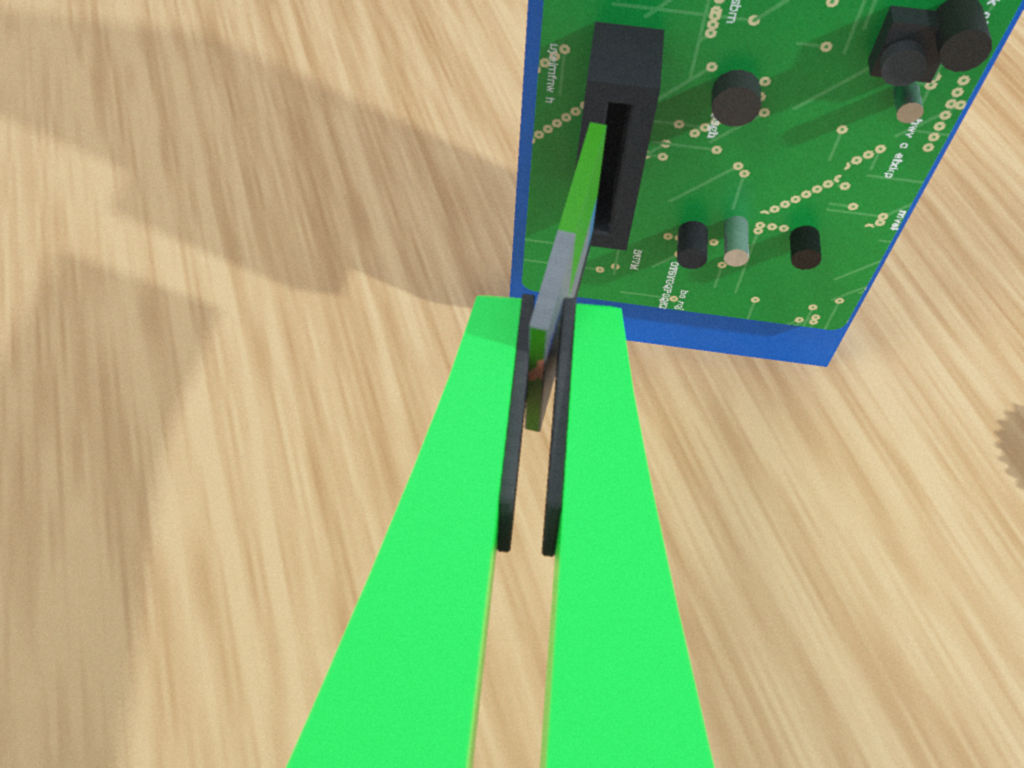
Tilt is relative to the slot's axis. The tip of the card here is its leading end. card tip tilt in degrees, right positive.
7

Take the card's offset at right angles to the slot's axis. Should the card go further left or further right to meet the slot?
right

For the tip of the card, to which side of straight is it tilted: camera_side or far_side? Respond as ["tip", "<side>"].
["tip", "camera_side"]

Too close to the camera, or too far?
Too close.

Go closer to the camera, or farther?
Farther.

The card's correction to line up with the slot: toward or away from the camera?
Away
